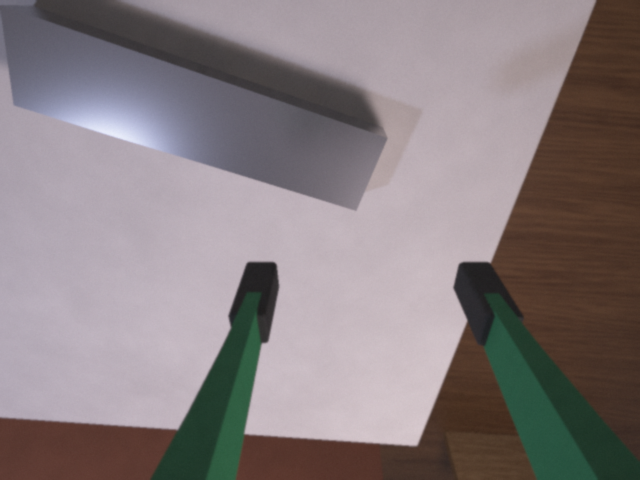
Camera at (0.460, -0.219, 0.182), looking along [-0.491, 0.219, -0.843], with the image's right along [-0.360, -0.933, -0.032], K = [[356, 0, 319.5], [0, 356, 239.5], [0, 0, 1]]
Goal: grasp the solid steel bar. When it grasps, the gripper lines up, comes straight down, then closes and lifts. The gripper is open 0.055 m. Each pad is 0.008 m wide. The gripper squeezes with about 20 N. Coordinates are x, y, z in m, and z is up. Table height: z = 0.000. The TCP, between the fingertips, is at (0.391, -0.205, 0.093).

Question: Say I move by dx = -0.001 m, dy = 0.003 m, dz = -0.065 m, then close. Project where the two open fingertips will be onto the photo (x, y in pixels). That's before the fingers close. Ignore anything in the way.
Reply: (291, 192) and (408, 192)

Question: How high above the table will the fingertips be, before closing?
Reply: 0.028 m

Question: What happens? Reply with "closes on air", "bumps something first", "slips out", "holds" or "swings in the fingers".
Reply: closes on air

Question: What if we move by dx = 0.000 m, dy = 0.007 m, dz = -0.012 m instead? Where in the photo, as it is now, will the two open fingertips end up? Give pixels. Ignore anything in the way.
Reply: (265, 258) and (424, 258)

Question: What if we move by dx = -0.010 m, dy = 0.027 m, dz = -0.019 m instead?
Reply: (232, 283) and (373, 283)

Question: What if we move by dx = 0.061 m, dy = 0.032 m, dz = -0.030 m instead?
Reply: (121, 103) and (290, 100)

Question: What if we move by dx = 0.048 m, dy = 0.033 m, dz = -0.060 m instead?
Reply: (176, 118) and (309, 116)

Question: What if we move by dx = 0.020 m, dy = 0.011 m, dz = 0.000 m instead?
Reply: (216, 235) and (403, 235)

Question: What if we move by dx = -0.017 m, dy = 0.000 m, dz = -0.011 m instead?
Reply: (302, 291) and (454, 291)
